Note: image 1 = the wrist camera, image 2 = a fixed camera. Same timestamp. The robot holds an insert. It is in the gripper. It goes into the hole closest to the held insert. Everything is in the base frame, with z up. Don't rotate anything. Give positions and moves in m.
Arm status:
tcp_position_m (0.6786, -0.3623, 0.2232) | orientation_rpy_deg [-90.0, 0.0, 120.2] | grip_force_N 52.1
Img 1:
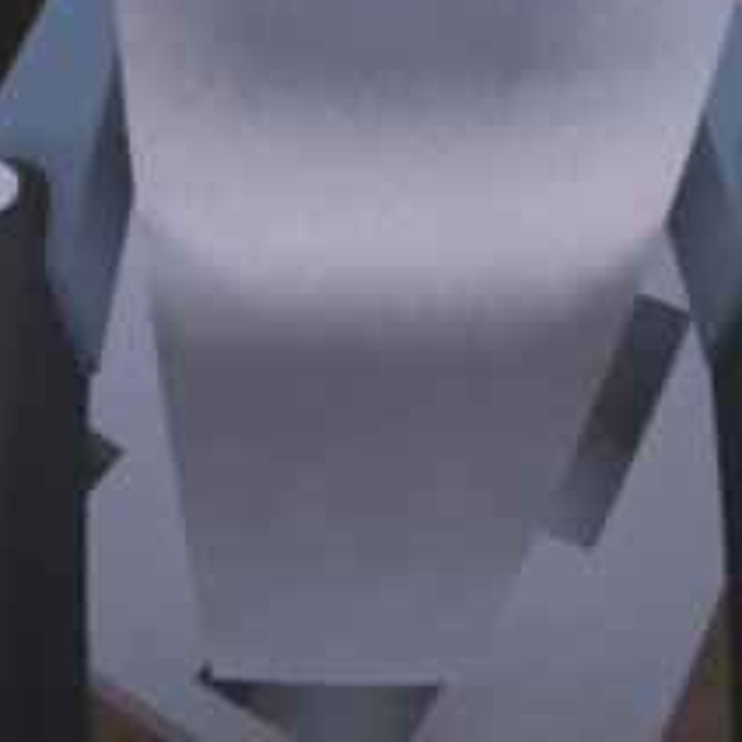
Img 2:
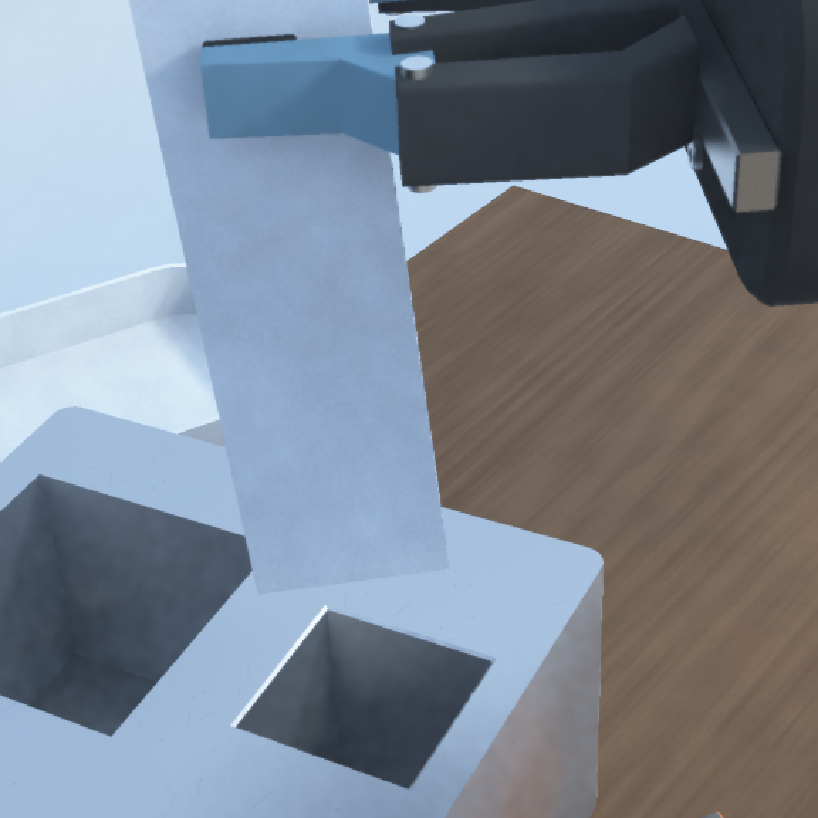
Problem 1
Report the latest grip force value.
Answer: 52.1 N
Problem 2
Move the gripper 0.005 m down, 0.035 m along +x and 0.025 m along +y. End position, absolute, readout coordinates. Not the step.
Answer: (0.7136, -0.3373, 0.2182)
